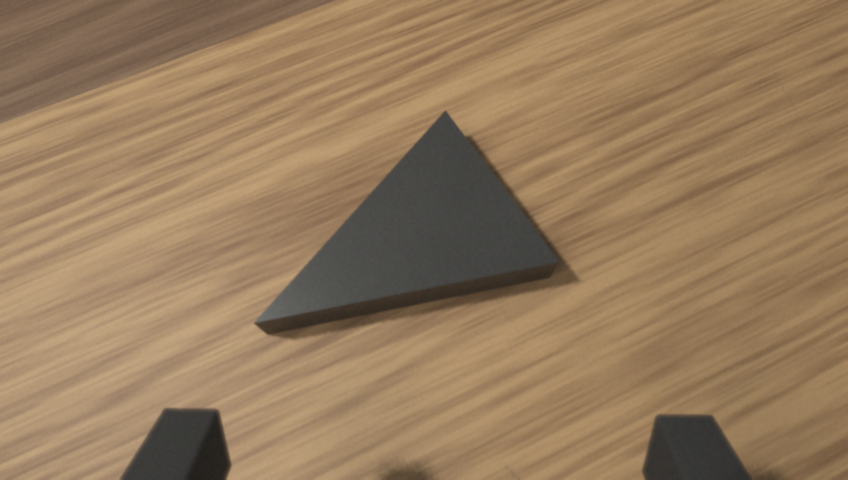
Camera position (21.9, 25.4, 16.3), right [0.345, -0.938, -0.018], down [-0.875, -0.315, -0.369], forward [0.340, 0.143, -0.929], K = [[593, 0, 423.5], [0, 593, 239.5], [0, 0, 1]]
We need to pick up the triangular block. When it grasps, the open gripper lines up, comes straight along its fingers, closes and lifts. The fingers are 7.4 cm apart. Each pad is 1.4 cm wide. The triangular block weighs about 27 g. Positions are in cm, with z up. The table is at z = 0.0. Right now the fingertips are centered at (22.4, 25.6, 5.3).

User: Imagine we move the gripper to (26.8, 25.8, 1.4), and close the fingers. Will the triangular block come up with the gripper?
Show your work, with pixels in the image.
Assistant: Open fingertips: (343, 280) and (625, 282)
Their height above the table: 1.4 cm
Way in: a finger hits the triangular block at (304, 311).
Answer: No.
